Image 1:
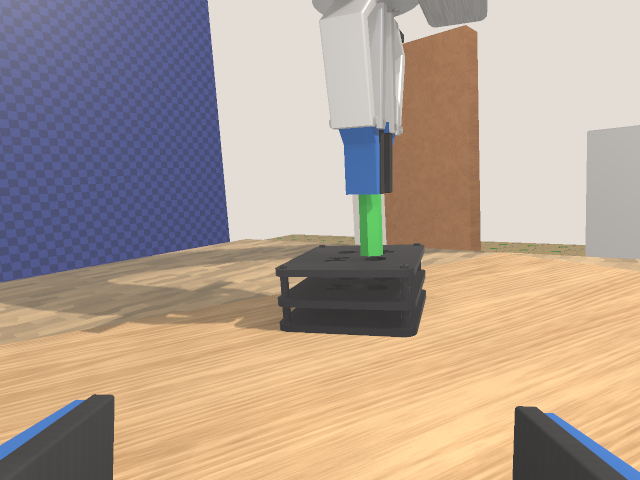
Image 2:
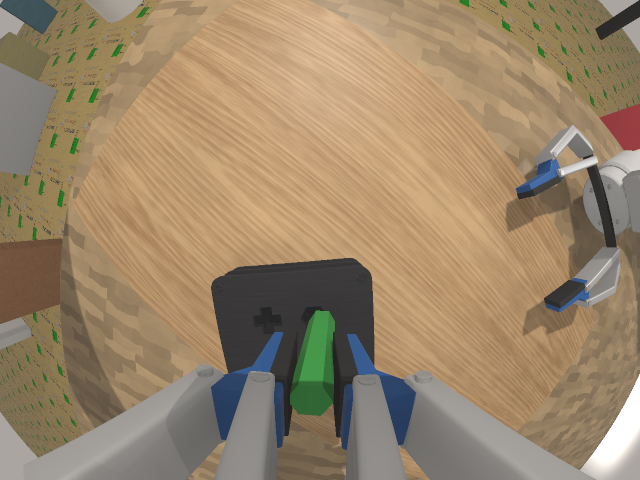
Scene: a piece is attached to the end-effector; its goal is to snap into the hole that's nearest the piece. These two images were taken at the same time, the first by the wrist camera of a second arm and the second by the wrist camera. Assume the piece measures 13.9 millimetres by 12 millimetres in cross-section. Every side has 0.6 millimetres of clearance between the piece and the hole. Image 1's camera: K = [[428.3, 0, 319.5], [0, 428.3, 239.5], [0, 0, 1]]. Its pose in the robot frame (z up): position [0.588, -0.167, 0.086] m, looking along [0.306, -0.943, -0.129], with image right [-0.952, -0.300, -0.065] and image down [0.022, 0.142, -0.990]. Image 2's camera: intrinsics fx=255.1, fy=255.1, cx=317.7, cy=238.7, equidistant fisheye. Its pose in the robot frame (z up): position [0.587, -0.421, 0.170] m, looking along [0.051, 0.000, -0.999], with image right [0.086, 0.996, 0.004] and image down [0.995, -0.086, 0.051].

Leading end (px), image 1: x=371, y=255
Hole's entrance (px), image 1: x=375, y=258
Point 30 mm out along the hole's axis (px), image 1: x=372, y=210
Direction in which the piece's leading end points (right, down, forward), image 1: [0.04, 1.00, 0.06]
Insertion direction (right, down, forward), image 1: [0.06, 0.99, 0.13]
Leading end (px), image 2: x=322, y=321
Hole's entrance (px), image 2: x=314, y=318
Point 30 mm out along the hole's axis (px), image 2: x=313, y=341
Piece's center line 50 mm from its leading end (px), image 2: x=314, y=371
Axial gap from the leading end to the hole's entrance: 3 mm
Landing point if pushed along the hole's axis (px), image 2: x=322, y=319
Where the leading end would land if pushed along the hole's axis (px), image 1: x=372, y=260
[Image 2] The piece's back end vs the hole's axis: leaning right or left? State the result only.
Left
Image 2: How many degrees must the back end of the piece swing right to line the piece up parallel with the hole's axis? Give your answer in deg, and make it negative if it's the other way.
+4
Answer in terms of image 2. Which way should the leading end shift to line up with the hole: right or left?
Left
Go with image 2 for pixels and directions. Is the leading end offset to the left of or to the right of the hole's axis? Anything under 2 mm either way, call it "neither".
Right
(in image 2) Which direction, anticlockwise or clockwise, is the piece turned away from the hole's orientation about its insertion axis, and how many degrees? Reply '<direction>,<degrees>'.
clockwise,7
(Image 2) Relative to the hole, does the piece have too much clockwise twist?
Yes.
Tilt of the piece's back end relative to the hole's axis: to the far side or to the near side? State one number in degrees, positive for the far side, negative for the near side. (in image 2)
0
